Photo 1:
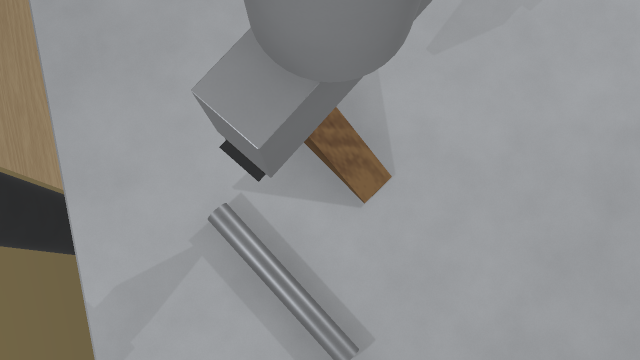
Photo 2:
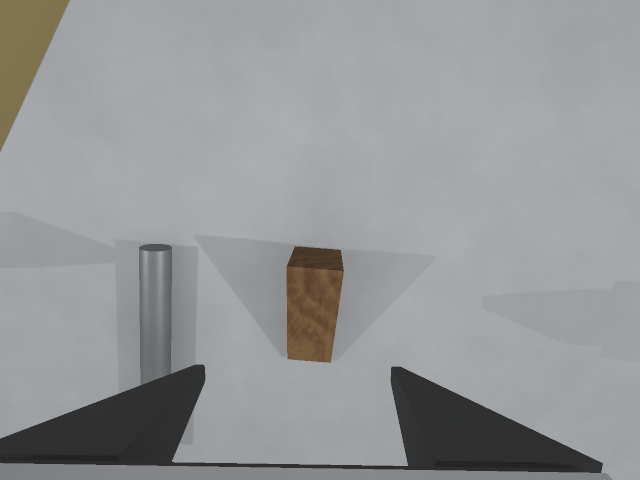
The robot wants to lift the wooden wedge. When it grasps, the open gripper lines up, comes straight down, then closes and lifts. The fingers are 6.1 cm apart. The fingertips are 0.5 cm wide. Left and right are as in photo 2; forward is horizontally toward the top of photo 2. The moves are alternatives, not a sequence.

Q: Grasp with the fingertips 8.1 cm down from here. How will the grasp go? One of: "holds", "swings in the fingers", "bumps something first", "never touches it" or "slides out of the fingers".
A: holds

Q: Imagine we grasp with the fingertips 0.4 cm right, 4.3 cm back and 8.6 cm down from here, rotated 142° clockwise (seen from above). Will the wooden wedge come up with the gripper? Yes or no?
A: No

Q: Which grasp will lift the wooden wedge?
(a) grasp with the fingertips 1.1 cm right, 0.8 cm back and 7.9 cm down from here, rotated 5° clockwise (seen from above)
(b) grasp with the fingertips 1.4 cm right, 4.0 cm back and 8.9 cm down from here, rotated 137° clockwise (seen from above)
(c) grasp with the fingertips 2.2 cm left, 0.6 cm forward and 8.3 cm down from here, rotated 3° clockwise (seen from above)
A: (a)

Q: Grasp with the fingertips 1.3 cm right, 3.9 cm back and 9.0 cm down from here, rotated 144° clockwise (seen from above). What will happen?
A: It slips out of the fingers as they lift.
